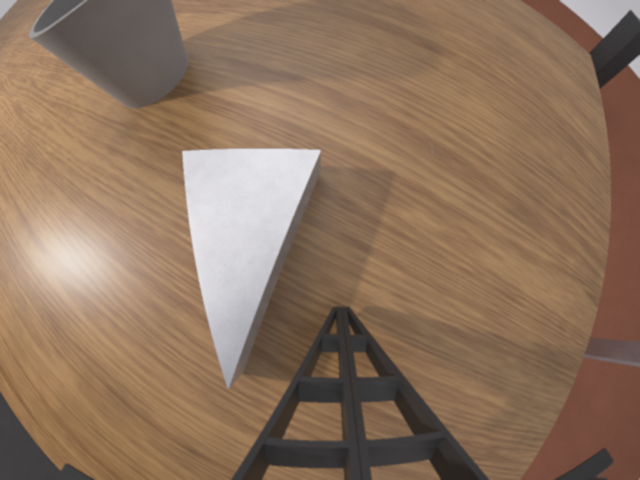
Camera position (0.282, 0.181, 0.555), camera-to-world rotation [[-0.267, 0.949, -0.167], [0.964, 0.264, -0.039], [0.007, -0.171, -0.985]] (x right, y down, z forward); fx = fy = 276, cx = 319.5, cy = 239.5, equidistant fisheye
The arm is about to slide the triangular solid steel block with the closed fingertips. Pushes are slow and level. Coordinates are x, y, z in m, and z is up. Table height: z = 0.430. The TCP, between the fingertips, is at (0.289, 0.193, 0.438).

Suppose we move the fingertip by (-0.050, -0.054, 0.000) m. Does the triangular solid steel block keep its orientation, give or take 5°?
No

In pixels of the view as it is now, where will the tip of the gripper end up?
(255, 171)

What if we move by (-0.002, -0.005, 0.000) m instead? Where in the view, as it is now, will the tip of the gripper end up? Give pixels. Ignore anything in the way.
(329, 303)

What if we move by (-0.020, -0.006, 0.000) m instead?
(339, 261)

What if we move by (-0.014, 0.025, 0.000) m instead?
(404, 293)
